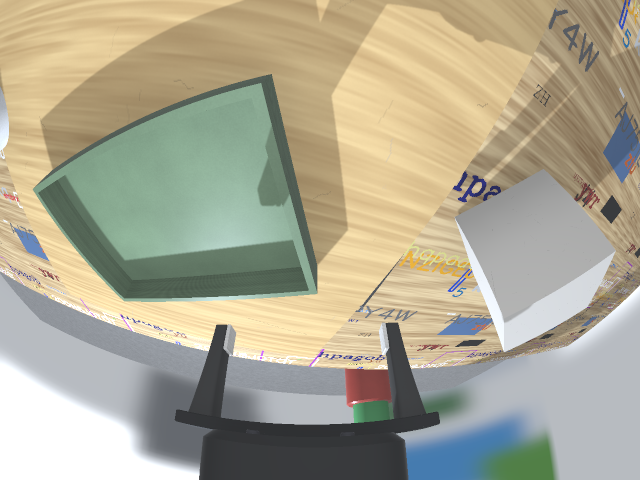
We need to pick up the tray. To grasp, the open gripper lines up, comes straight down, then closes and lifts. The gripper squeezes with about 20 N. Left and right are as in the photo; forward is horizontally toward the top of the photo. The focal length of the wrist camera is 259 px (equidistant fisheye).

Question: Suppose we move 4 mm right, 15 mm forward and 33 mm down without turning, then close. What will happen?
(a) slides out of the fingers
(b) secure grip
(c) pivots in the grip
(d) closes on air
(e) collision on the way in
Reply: b

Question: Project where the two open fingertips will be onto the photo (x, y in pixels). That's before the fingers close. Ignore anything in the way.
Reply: (244, 262) and (382, 259)

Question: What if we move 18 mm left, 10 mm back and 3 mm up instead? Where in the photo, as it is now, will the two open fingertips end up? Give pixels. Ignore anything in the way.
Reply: (208, 338) and (344, 341)

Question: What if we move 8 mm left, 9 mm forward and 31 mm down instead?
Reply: (227, 272) and (361, 270)

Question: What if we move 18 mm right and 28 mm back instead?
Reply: (274, 349) and (399, 344)

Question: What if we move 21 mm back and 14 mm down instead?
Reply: (246, 323) and (370, 322)

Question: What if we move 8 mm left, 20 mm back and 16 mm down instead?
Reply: (235, 319) and (358, 318)

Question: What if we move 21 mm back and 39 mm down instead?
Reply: (251, 290) and (365, 288)

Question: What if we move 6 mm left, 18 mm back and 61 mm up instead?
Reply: (218, 442) and (373, 447)
